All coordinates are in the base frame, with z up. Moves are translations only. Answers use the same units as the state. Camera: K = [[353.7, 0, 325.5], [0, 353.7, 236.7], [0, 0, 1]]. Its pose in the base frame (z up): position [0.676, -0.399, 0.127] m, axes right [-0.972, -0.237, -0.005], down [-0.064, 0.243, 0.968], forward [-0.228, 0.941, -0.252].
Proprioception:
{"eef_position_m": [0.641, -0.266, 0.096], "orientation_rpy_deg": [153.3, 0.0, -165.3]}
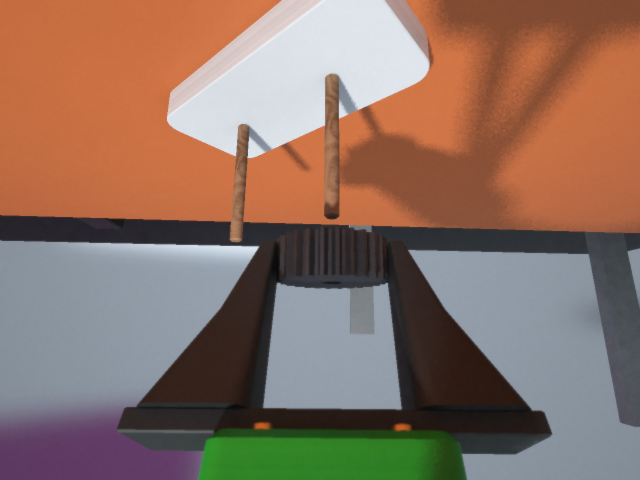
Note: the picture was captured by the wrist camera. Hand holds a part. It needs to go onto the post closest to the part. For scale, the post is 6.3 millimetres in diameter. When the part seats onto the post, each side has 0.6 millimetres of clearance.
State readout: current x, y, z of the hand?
[0.641, -0.266, 0.096]
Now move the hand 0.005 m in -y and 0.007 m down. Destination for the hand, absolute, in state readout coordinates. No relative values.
[0.641, -0.271, 0.089]
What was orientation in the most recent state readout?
[153.3, 0.0, -165.3]
